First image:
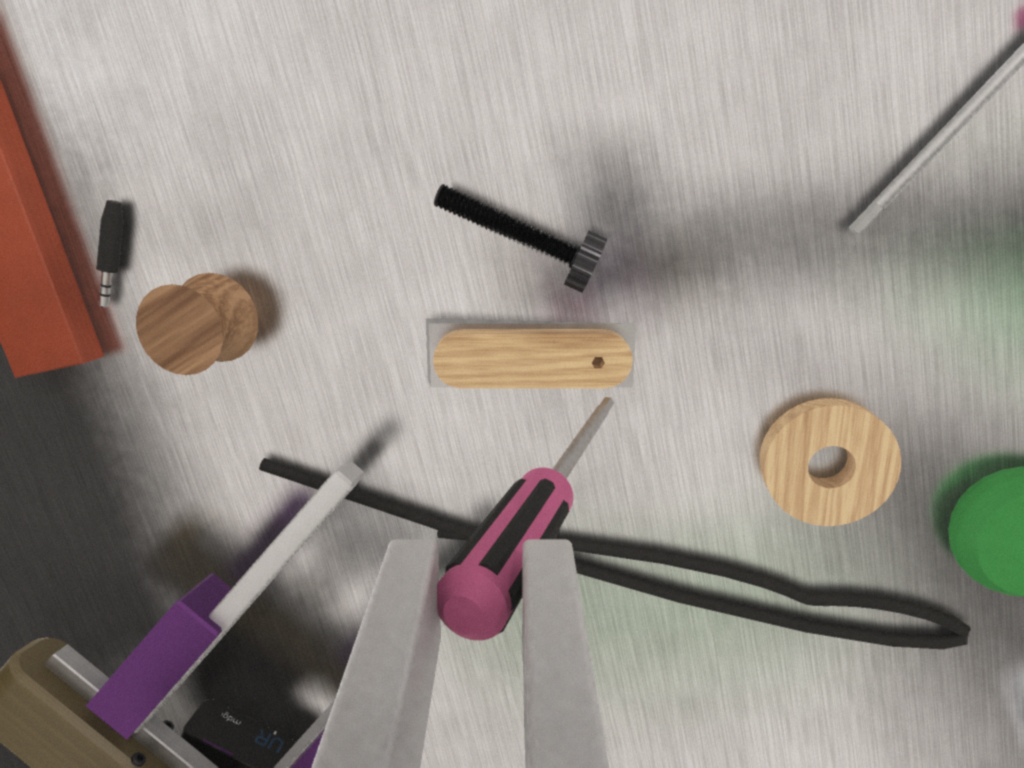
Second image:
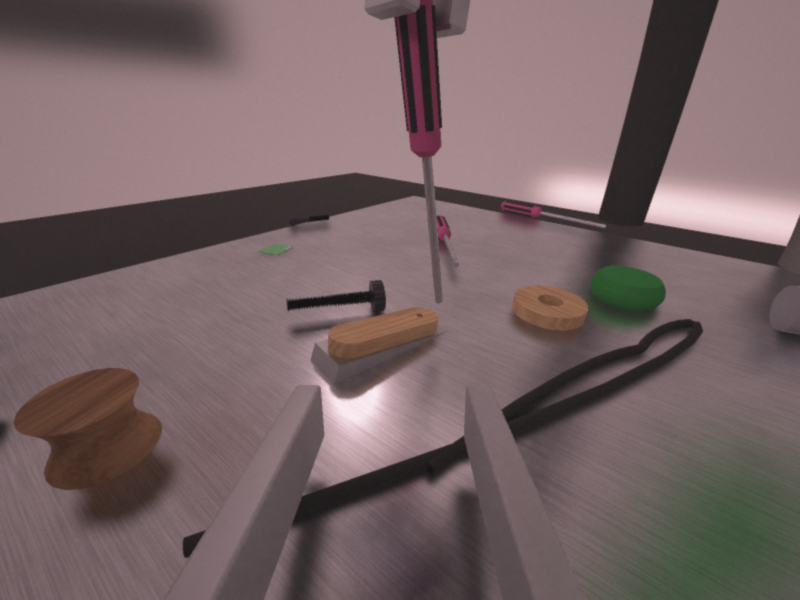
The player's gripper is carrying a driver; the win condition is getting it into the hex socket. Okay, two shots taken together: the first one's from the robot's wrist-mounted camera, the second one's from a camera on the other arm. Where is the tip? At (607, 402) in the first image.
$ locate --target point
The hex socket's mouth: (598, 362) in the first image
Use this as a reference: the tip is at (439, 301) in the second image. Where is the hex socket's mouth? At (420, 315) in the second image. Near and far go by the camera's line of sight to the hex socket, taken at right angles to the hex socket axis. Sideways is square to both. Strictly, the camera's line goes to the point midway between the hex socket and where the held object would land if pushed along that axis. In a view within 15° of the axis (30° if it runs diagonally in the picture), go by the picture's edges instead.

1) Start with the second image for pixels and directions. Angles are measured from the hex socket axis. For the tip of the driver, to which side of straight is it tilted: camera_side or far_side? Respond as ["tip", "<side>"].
["tip", "far_side"]

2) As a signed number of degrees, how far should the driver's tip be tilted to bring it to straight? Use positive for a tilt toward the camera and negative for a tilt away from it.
+13°

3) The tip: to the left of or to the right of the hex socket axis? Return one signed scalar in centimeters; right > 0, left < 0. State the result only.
0.88

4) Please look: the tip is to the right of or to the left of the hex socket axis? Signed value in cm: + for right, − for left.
0.88

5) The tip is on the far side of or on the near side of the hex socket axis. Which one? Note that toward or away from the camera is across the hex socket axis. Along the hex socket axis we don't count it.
near side

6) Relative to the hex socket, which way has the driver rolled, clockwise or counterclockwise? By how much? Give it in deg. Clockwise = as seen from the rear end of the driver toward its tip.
0 degrees

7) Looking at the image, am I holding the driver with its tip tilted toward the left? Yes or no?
No
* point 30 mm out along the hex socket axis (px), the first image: (610, 387)
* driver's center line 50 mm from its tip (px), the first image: (572, 454)
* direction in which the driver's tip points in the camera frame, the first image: [0.31, -0.24, 0.92]
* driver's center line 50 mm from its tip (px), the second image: (431, 210)
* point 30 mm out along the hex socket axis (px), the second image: (428, 264)
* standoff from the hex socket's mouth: 1.23 cm
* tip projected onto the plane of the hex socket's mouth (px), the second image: (435, 322)
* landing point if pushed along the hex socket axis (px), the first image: (603, 391)

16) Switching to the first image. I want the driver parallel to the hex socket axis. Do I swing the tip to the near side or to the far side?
near side

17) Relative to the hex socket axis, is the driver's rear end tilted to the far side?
no

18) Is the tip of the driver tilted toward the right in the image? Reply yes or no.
yes
